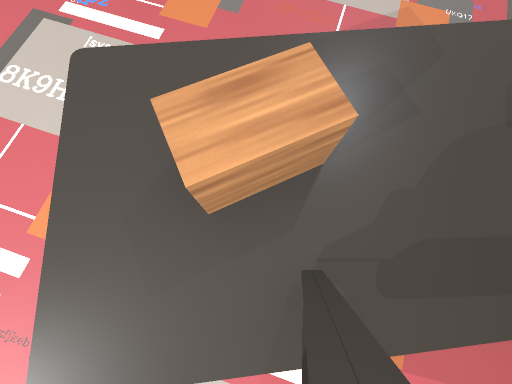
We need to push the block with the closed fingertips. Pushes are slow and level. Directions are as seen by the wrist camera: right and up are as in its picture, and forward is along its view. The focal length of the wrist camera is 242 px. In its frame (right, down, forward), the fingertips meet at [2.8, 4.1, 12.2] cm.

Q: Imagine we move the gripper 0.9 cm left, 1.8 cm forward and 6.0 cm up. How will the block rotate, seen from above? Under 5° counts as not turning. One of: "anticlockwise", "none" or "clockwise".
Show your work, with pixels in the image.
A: The push goes from [310, 272] to [288, 158].
In the image, it goes mostly up.
The center of mass is at [253, 137]. Projected to the push's height, it's at [253, 153].
The push's line passes right of the center of mass.
Pushing up, right of the center of mass, turns it counterclockwise.
Answer: anticlockwise

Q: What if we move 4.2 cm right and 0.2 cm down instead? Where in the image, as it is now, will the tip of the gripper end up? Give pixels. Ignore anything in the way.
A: [393, 277]

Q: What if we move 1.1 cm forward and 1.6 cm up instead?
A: [306, 236]
